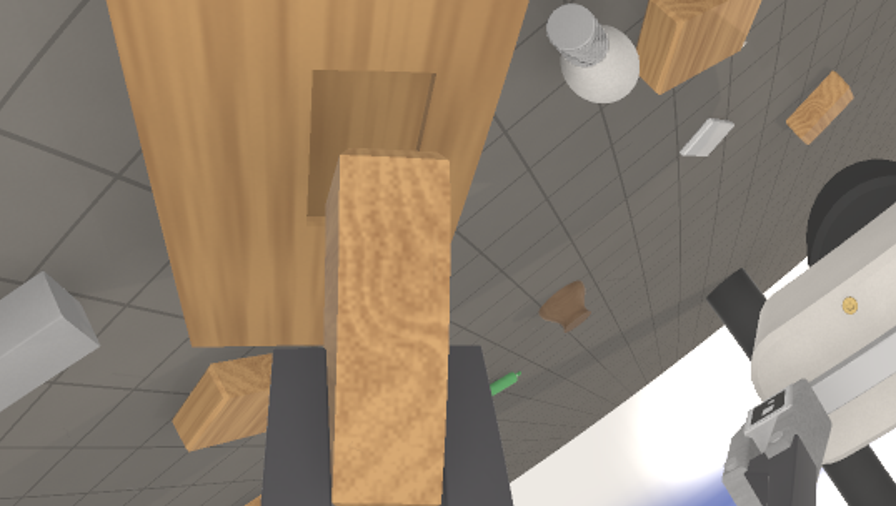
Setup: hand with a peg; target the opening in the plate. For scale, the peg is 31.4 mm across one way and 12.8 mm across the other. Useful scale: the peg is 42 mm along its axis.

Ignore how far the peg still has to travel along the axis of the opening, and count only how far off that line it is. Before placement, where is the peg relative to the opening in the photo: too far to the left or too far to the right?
It's too far to the right.
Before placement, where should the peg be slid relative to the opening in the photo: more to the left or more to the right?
It should be slid more to the left.
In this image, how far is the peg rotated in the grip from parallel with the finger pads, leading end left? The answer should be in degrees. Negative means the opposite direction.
-3
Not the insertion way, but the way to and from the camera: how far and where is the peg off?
4.0 mm too close to the camera
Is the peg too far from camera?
No
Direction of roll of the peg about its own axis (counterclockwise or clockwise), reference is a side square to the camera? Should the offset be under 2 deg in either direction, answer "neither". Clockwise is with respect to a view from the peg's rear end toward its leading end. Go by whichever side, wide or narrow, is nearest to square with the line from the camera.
Clockwise
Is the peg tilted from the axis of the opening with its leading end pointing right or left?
Right
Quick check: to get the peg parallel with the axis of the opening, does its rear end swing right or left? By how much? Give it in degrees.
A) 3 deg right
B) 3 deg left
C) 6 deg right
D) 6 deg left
C
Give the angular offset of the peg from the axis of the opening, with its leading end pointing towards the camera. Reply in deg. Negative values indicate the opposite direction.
27
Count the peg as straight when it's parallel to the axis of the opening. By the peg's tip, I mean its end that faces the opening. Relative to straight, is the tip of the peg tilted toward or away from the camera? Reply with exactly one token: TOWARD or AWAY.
TOWARD
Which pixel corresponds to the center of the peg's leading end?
[378, 176]
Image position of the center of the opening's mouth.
[363, 157]
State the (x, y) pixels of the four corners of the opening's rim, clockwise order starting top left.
[312, 70], [436, 73], [402, 226], [306, 226]
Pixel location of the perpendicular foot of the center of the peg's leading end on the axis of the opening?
[368, 195]
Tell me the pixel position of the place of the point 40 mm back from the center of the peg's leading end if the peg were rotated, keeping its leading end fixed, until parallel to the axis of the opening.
[406, 461]
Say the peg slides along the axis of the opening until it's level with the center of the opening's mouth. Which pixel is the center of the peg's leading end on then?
[373, 138]
